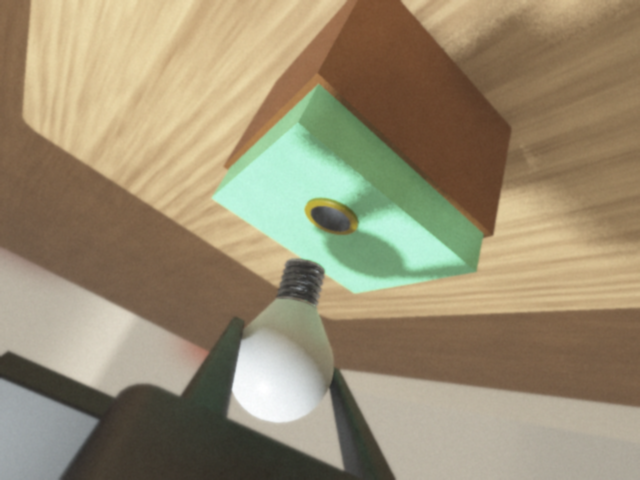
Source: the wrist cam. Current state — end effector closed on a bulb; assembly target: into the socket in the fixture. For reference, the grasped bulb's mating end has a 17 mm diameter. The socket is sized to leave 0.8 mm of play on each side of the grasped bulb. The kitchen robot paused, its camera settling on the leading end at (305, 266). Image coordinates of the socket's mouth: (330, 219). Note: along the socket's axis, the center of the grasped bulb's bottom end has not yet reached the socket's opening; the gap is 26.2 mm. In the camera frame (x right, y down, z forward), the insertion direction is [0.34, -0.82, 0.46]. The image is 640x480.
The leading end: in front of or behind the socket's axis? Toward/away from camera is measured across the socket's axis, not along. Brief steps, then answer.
Leading end at (305, 266), socket at (330, 219)
Gap along the axis ≈ 26.2 mm
Pushed straight in, it lands at (327, 214)
Its miss has a component of 3.5 px toward the viewer
Scale that way ≈ 1.2 px/mm
Offset = 3.5 / 1.2 = 2.9 mm
So: In front
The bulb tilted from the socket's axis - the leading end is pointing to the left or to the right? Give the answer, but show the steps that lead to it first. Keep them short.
Leading end at (305, 266)
50 mm back along its center line: (273, 398)
If it were straight, that would be at (253, 391)
The difference has a component of 21.7 px to the right
At about 2.93 px/mm, that's 21.7 / 2.93 = 7.4 mm
Its rear end leans asin(7.4 / 50) = 9° that way, so its leading end points to the left
So: Left
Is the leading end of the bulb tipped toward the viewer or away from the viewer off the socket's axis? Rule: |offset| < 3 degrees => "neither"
neither
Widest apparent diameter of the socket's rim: 42 px
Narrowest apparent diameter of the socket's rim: 22 px
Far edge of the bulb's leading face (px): (303, 272)
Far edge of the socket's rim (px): (326, 228)
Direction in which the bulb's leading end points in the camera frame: [0.20, -0.88, 0.43]
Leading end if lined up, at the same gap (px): (308, 270)
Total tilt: 9 degrees
